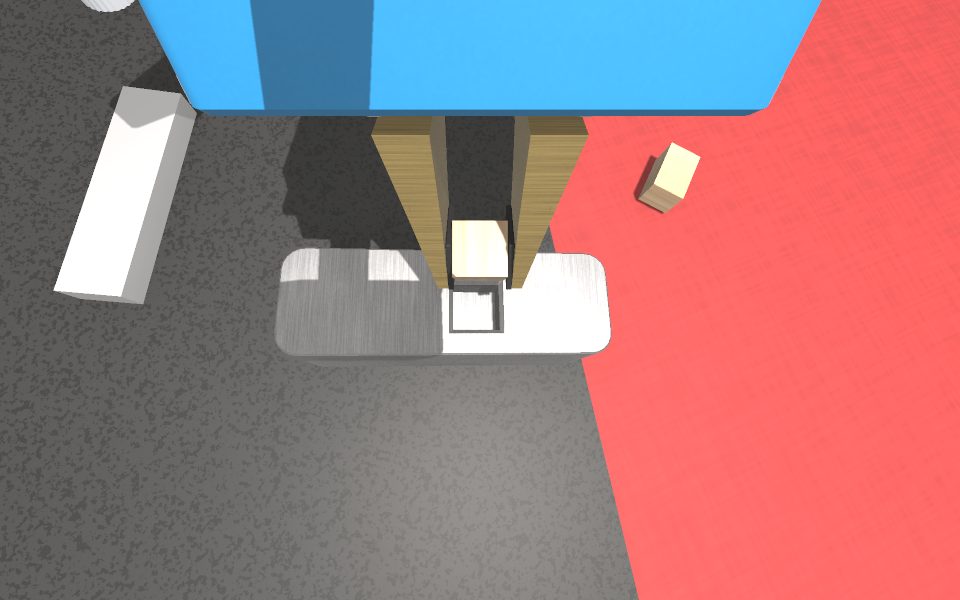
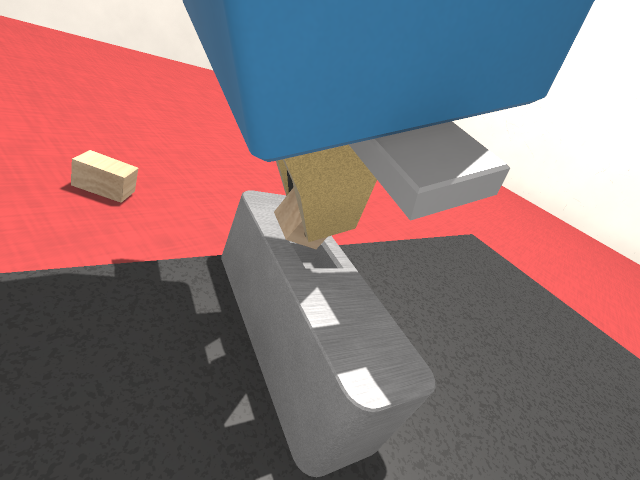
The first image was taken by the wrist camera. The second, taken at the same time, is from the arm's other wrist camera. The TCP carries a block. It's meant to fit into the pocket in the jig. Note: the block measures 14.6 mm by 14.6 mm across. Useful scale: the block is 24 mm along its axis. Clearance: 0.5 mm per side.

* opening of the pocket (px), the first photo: (476, 306)
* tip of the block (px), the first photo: (480, 257)
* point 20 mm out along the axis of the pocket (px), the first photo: (483, 290)
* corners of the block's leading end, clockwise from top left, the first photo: (457, 234), (502, 234), (502, 280), (457, 280)
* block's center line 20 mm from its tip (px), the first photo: (480, 250)
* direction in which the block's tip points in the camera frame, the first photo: [0.00, 0.00, 1.00]
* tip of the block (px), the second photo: (294, 231)
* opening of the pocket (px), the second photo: (315, 253)
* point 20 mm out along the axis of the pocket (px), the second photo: (335, 211)
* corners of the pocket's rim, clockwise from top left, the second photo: (291, 240), (322, 242), (339, 266), (307, 265)
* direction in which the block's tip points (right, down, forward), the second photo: [-0.62, 0.68, 0.39]
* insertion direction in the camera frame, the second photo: [-0.39, 0.79, 0.48]
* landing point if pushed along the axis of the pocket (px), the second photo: (285, 251)
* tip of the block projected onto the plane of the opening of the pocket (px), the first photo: (476, 267)

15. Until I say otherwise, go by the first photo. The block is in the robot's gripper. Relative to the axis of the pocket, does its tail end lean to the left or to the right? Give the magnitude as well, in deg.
left, 1°

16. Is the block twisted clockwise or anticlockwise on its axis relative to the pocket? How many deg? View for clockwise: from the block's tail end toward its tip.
0°

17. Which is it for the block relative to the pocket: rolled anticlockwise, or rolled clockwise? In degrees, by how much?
0°

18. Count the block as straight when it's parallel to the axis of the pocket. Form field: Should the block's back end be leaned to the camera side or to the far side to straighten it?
The back end should be leaned 16° to the far side.

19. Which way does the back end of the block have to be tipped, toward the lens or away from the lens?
Away from the lens

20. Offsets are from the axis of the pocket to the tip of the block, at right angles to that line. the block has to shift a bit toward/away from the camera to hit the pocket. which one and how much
toward, 12.8 mm

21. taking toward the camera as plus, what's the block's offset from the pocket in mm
-12.8 mm

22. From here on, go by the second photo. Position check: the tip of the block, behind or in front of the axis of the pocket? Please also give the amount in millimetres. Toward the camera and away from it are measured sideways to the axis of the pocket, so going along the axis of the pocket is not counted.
in front, 8.1 mm
